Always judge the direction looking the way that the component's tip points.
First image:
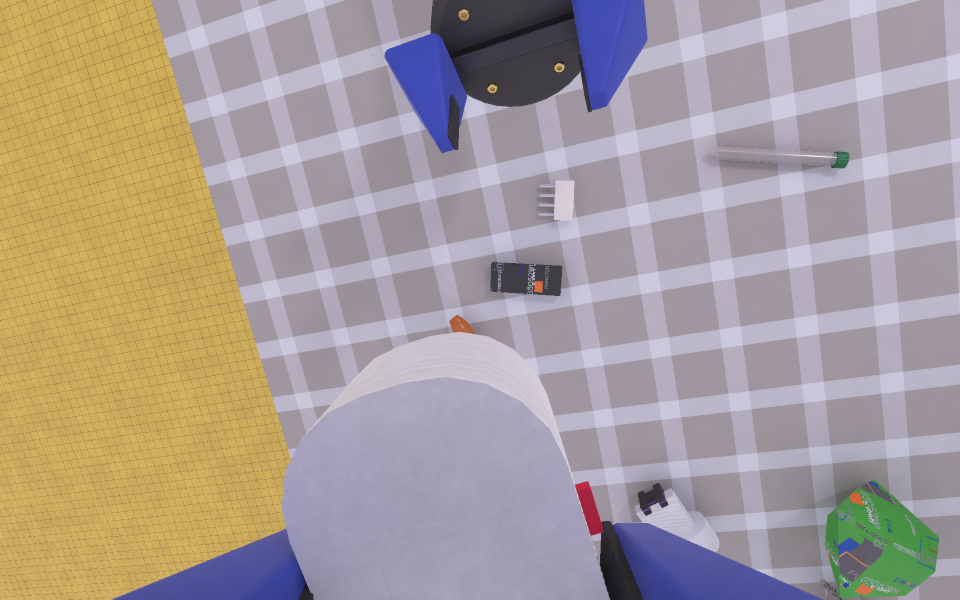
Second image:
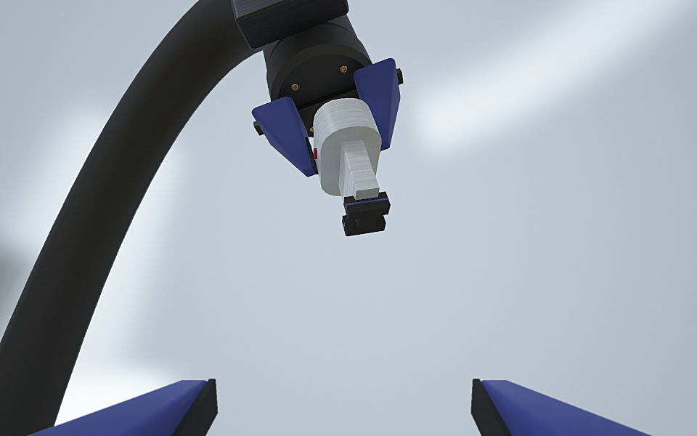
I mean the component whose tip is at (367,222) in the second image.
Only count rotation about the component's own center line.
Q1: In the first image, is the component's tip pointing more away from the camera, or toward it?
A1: away

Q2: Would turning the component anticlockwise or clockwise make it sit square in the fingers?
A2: clockwise

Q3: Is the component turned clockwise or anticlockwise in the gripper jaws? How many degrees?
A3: anticlockwise, 18°
